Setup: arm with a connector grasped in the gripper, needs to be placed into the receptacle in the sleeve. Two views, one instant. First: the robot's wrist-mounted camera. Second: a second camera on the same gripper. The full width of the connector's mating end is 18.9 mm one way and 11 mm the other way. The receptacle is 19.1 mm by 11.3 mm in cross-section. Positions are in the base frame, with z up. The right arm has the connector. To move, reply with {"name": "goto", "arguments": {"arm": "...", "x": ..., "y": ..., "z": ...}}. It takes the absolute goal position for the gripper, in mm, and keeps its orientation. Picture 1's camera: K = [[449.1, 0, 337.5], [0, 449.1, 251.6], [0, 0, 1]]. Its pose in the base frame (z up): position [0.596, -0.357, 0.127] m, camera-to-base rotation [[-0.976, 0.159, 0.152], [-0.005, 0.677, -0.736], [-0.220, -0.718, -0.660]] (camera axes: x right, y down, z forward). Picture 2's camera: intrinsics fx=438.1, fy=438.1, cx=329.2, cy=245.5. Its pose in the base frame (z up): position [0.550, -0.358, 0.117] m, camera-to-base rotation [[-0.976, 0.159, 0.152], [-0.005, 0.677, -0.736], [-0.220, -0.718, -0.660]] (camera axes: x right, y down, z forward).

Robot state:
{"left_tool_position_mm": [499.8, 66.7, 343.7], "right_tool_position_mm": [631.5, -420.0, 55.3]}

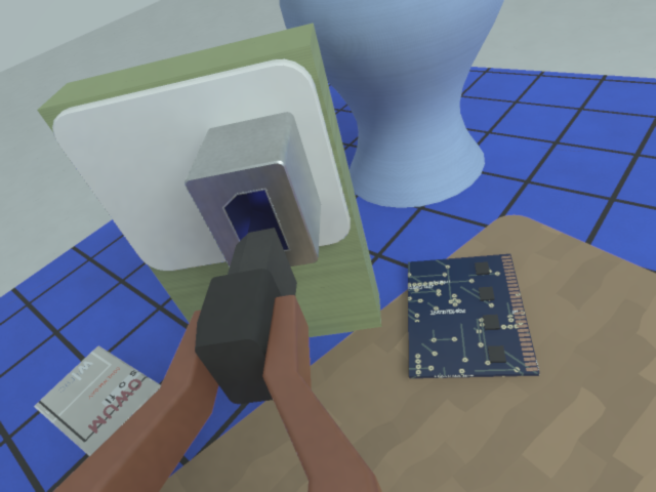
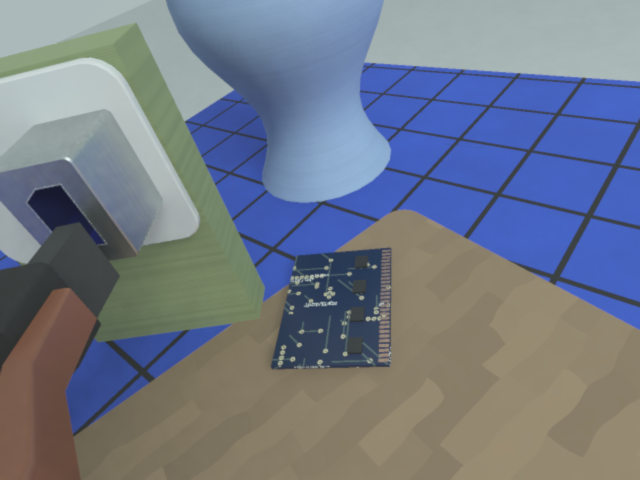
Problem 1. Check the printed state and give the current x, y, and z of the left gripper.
[499.8, 66.7, 343.7]

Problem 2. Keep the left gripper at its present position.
{"name": "goto", "arguments": {"arm": "left", "x": 499.8, "y": 66.7, "z": 343.7}}

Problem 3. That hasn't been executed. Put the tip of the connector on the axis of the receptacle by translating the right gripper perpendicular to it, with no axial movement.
{"name": "goto", "arguments": {"arm": "right", "x": 631.0, "y": -420.0, "z": 65.3}}
